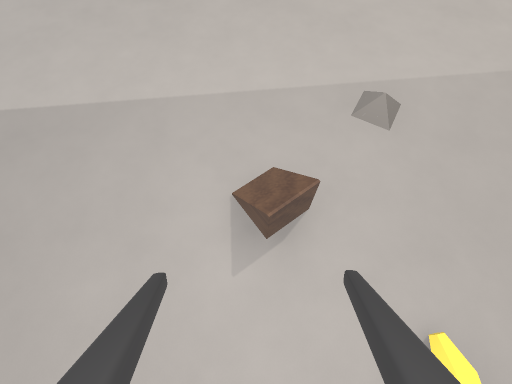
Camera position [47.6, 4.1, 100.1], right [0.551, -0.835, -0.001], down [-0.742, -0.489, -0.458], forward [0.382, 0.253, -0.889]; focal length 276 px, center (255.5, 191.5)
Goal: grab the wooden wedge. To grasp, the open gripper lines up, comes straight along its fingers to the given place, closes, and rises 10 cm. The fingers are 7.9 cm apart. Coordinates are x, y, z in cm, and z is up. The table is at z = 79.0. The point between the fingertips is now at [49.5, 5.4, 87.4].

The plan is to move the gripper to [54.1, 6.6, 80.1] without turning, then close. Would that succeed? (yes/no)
no

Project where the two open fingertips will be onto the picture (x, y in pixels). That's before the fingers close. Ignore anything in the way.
[223, 233] and [328, 232]
